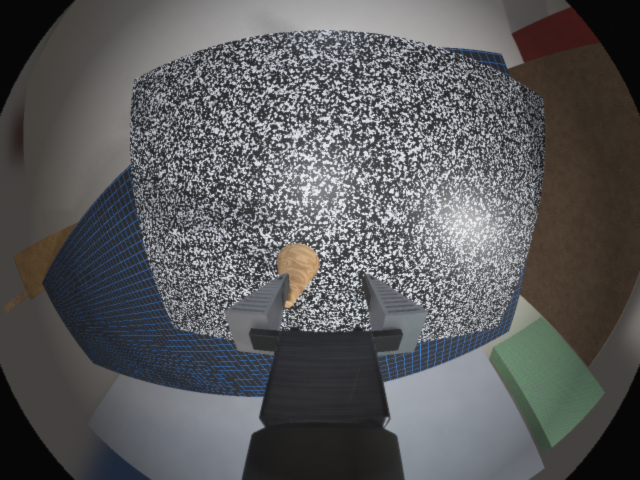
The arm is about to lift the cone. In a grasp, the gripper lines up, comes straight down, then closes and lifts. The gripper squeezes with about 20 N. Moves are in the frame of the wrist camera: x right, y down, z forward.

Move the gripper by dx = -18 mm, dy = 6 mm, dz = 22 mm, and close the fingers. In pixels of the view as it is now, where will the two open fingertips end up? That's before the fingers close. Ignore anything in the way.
(274, 281) and (340, 282)

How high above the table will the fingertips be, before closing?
65 mm

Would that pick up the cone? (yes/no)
no

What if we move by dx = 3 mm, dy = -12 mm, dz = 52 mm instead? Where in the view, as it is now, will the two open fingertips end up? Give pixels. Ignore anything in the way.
(298, 260) and (356, 260)

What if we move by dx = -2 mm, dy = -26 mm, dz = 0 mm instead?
(286, 250) and (360, 250)
